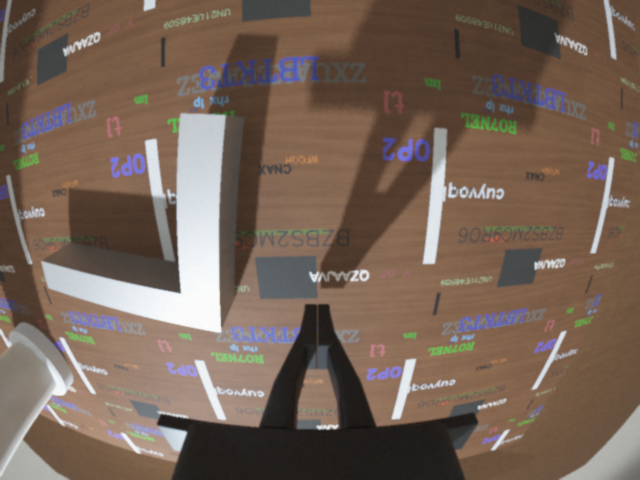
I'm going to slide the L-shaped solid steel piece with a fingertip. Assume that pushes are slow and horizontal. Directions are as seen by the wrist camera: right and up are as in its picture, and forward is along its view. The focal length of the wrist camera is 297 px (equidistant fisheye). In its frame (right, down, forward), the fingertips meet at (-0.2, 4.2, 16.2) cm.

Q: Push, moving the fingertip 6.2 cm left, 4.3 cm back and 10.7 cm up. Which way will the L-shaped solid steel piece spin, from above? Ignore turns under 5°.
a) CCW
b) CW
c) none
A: a

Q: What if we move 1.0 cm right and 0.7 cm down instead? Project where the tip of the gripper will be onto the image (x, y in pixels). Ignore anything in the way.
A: (335, 328)

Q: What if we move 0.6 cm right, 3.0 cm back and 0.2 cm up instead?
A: (329, 328)

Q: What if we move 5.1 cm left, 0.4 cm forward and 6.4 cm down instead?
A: (238, 404)
